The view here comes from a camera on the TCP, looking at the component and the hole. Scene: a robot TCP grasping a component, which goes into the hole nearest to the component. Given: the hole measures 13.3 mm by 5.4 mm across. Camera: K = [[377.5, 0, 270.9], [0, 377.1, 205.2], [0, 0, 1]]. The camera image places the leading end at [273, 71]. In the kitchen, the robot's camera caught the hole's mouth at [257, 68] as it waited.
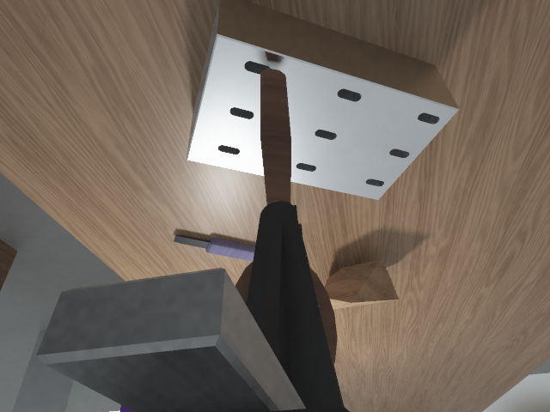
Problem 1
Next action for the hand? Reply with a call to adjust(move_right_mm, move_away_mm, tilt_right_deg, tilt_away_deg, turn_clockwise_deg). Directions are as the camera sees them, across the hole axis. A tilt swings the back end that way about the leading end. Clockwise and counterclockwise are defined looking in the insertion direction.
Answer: adjust(-7.2, -0.3, 1, 4, 8)
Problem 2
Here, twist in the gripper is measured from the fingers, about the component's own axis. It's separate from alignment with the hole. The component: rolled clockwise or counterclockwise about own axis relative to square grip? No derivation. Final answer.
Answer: Clockwise
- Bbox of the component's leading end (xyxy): [265, 68, 280, 74]
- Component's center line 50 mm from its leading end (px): [275, 136]
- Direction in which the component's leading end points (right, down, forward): [-0.02, -0.74, 0.67]
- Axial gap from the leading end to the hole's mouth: 0.28 cm
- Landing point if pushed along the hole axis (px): [272, 68]
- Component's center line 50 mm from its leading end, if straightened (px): [278, 143]
